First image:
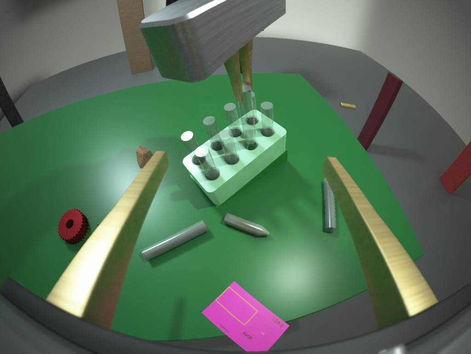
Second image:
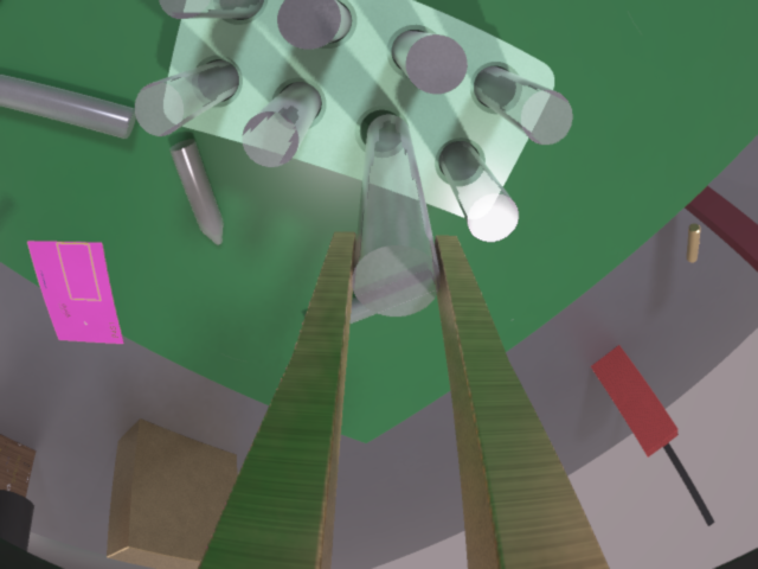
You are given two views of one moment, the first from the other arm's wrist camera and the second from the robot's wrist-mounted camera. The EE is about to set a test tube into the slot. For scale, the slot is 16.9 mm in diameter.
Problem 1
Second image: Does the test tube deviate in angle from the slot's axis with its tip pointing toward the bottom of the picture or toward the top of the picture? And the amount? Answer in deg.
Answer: 2 deg up
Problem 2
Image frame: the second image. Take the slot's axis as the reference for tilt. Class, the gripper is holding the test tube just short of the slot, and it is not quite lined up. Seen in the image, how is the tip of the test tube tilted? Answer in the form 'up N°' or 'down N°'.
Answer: up 2°
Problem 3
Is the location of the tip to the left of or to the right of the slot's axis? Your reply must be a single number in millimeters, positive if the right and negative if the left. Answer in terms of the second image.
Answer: 2
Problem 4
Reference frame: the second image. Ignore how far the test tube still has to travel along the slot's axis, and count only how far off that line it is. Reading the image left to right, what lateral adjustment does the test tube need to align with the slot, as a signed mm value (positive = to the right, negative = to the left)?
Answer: -2 mm
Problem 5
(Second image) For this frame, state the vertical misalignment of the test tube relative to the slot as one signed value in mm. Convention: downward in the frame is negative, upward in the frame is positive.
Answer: +1 mm
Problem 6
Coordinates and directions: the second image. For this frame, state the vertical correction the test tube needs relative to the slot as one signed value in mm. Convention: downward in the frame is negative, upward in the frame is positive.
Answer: -1 mm
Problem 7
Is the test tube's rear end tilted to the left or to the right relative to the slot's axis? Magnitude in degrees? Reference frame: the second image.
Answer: 2 deg left
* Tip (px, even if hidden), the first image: (250, 140)
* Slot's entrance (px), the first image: (250, 144)
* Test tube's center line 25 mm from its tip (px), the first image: (248, 128)
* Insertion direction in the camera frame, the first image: [0.15, 0.49, 0.86]
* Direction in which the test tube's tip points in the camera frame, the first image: [0.14, 0.46, 0.88]
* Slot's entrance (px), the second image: (382, 132)
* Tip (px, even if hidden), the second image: (388, 134)
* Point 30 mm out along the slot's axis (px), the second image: (385, 156)
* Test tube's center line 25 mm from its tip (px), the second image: (390, 157)
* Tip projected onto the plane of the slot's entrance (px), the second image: (388, 129)
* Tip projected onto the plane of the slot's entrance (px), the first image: (250, 143)
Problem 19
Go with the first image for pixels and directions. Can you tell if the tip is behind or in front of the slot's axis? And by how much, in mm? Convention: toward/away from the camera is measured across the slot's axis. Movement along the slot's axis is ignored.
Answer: 2 mm behind
